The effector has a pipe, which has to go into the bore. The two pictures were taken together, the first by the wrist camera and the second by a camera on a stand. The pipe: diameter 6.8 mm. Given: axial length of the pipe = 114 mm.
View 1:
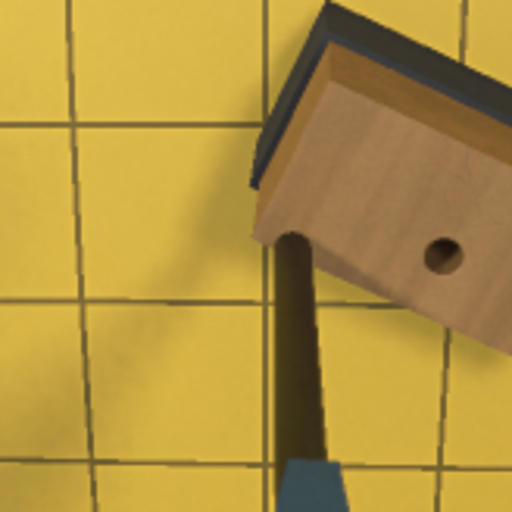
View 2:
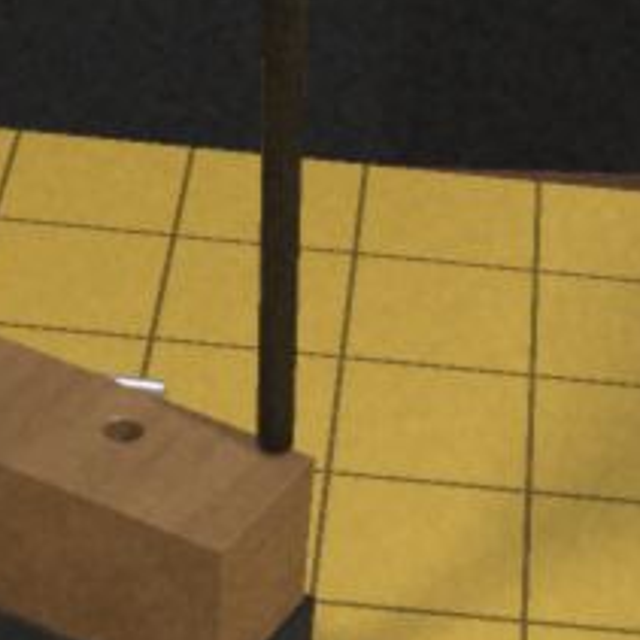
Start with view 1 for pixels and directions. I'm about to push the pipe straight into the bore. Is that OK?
No. Swing the pipe's tail end 2° left, pivoting on its tip. Move the pipe 26.6 mm right and 3.9 mm to the far side. Then slide it straight in.
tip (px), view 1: [292, 249]
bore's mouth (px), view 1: [444, 257]
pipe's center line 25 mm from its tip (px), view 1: [294, 300]
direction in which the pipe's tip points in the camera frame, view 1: [-0.02, -0.44, 0.90]
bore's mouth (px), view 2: [123, 429]
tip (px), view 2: [275, 442]
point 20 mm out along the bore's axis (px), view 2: [127, 336]
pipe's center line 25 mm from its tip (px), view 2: [277, 327]
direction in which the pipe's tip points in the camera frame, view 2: [-0.05, 0.82, 0.57]
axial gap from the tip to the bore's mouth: 1.5 mm
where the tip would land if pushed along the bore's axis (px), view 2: [274, 449]
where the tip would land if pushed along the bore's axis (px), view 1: [292, 246]

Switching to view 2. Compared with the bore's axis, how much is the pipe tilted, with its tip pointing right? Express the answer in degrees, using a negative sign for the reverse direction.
2

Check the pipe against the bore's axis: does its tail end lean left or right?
left

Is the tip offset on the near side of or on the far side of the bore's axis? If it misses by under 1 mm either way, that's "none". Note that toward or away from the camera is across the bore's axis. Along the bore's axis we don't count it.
near side

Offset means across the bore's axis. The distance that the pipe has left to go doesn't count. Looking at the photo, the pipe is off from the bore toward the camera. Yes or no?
Yes
